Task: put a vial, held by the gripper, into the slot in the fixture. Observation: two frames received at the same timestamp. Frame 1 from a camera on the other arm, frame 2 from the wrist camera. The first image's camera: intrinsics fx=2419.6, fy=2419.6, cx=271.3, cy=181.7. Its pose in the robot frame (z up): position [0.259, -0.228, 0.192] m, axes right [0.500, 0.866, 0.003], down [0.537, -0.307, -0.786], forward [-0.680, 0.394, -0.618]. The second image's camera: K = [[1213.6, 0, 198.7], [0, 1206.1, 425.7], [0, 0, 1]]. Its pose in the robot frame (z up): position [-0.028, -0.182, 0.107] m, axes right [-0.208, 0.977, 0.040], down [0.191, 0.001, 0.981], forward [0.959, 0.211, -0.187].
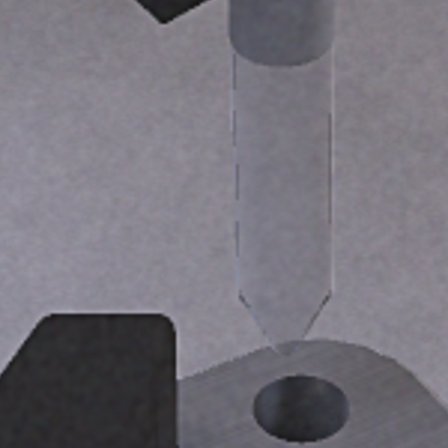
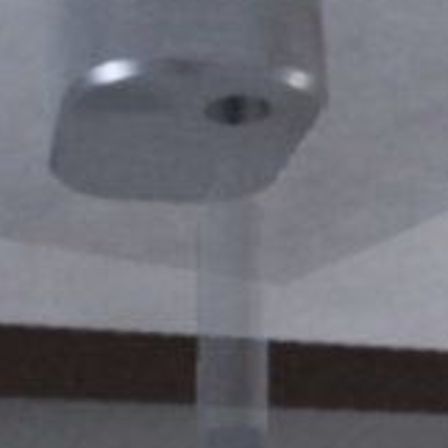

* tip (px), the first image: [285, 347]
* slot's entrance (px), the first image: [301, 408]
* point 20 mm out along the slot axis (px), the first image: [303, 243]
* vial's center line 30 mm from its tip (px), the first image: [282, 91]
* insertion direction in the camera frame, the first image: [0.00, 0.79, 0.62]
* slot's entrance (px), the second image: [238, 110]
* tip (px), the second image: [231, 162]
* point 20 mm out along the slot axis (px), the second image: [245, 253]
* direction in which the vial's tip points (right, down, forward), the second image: [0.00, -0.99, 0.16]
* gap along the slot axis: 8 mm
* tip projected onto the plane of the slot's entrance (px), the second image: [229, 107]
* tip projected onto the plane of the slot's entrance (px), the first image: [284, 409]

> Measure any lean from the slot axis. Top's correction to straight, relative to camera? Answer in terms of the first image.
3° away from the camera.

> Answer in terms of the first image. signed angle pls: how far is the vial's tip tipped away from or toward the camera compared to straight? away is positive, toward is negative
+3°

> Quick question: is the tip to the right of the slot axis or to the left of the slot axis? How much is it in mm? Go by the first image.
left, 2 mm

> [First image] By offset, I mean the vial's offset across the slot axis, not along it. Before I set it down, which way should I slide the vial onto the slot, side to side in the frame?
Right

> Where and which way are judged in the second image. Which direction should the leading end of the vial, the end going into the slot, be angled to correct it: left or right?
left

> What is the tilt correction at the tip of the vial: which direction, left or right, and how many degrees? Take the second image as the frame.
Left, 3°
